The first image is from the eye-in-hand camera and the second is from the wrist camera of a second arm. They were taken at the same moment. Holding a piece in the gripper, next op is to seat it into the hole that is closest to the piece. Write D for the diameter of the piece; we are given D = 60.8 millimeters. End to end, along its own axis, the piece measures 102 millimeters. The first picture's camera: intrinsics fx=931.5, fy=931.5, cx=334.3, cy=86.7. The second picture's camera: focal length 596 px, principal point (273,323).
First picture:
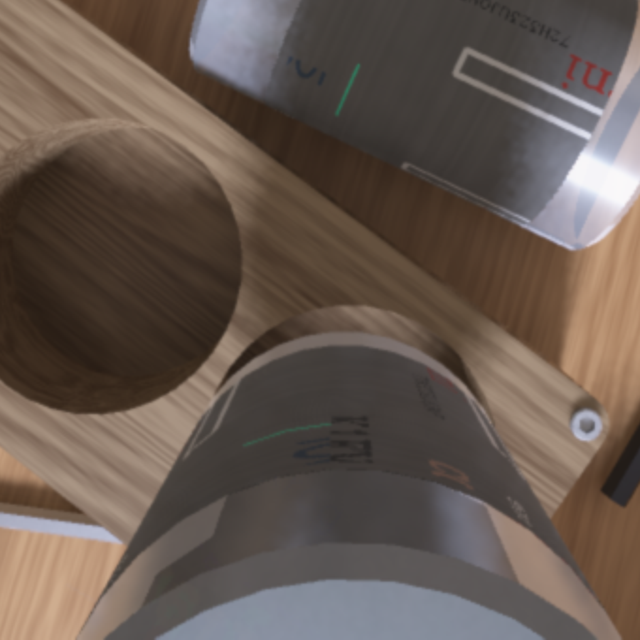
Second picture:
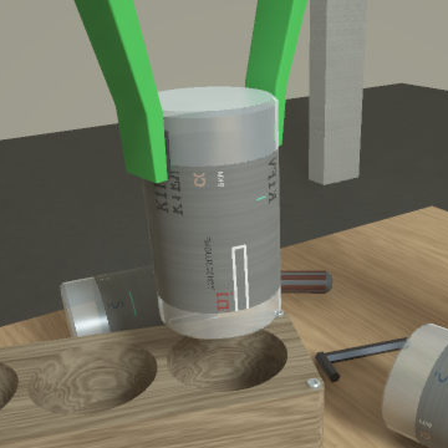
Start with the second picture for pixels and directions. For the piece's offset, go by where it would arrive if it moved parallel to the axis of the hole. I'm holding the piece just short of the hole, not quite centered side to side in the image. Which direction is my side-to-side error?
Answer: Leftward.
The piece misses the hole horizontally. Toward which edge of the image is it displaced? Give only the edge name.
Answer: left
